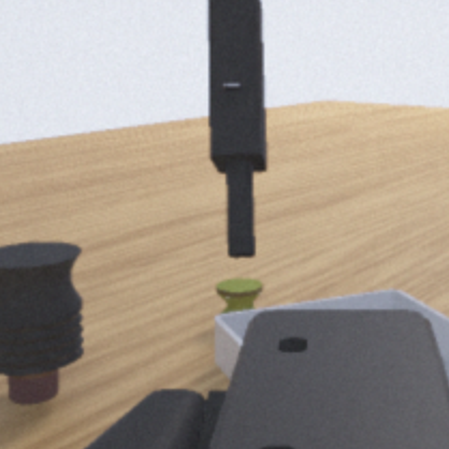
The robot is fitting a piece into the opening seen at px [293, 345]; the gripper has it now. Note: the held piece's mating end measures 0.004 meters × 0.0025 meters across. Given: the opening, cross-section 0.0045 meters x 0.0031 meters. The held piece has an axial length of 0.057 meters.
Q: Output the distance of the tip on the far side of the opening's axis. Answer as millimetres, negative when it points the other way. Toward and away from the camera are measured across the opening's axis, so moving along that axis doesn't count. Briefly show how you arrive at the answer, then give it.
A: Tip at [241, 255], opening at [293, 345]
Gap along the axis ≈ 11.8 mm
Pushed straight in, it lands at [242, 373]
Its miss has a component of 26.9 px closer to the camera
Scale that way ≈ 3.58 px/mm
Offset = 26.9 / 3.58 = 7.5 mm
Answer: -7.5

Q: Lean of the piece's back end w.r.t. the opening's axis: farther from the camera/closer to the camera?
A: Farther

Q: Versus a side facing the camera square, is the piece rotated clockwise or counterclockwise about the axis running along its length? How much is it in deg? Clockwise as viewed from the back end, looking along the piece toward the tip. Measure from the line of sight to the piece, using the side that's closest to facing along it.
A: 6° clockwise

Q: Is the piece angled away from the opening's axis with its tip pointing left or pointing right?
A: Right

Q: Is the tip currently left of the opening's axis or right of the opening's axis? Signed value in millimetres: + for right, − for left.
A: -5.2
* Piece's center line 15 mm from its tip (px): [238, 108]
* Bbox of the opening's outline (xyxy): [278, 337, 307, 352]
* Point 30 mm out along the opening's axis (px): [292, 65]
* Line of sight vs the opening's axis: 70°
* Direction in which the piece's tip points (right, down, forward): [0.06, 0.95, -0.29]
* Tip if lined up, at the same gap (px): [292, 236]
